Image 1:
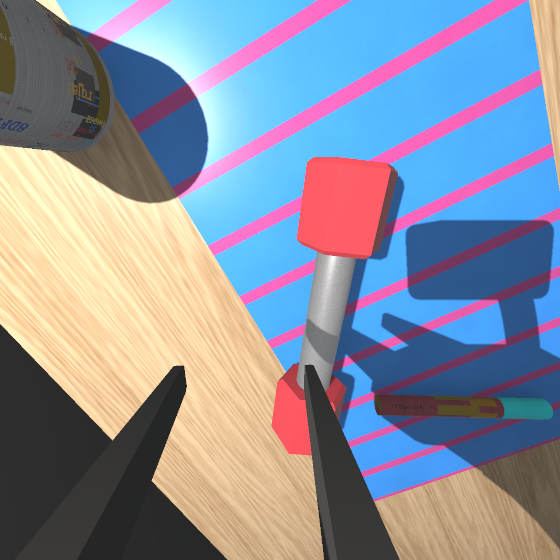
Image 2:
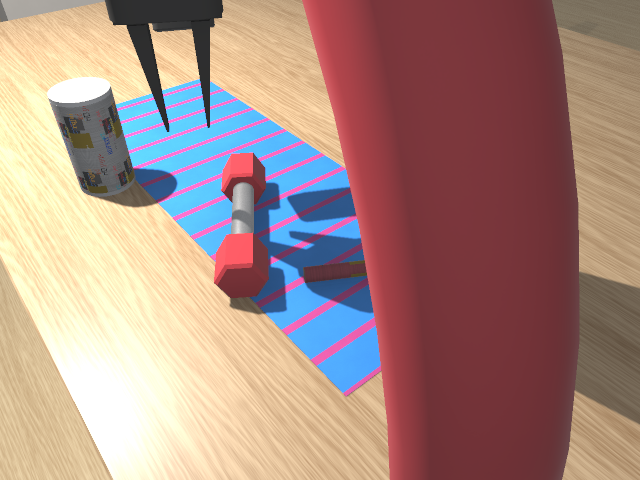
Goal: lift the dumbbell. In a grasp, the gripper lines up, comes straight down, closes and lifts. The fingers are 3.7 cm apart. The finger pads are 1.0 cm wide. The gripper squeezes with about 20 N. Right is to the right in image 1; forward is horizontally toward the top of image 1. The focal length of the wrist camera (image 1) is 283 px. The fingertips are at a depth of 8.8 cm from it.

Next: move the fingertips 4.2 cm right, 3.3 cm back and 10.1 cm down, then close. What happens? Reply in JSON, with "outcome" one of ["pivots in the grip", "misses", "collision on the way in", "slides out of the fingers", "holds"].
{"outcome": "holds"}

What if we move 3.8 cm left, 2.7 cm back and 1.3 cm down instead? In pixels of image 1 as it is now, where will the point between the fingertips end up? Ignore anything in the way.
(154, 410)

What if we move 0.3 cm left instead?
(233, 375)
